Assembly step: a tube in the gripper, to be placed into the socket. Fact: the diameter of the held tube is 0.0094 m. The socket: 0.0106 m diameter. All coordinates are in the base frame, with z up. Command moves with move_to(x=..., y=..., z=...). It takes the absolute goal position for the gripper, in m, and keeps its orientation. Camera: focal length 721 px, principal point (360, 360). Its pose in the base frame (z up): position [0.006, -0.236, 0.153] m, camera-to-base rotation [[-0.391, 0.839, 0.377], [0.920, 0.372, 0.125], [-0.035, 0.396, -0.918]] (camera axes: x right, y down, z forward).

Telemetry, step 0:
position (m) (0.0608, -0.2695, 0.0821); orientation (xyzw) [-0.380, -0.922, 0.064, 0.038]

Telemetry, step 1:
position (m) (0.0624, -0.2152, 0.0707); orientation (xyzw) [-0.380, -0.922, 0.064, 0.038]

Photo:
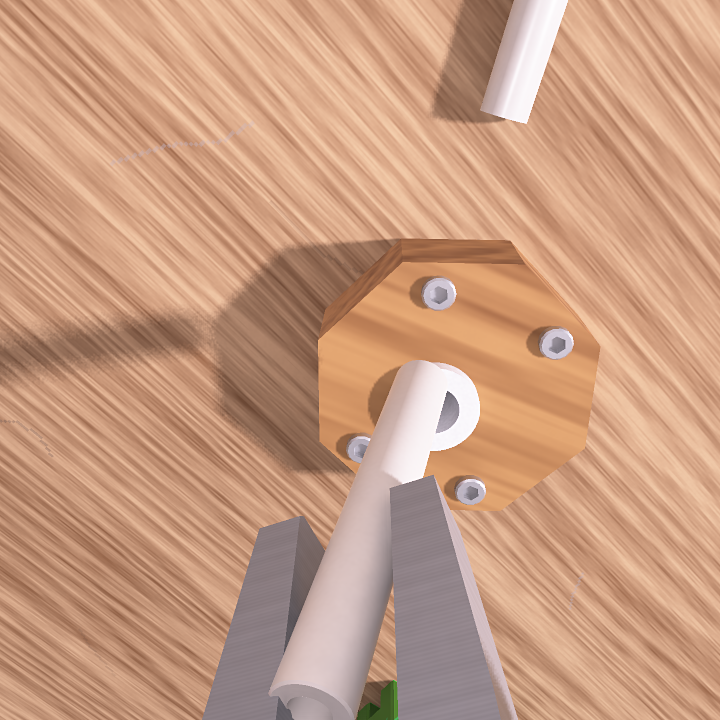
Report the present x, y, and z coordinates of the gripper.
(0.0624, -0.2152, 0.0707)
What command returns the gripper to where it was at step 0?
move_to(x=0.0608, y=-0.2695, z=0.0821)
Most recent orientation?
[-0.380, -0.922, 0.064, 0.038]
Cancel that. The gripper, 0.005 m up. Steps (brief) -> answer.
Now at (0.0624, -0.2152, 0.0707)
Move by (0.0000, 0.0000, 0.0050)
x: 0.0624 + 0.0000 = 0.0624
y: -0.2152 + 0.0000 = -0.2152
z: 0.0707 + 0.0050 = 0.0757
So: move_to(x=0.0624, y=-0.2152, z=0.0757)
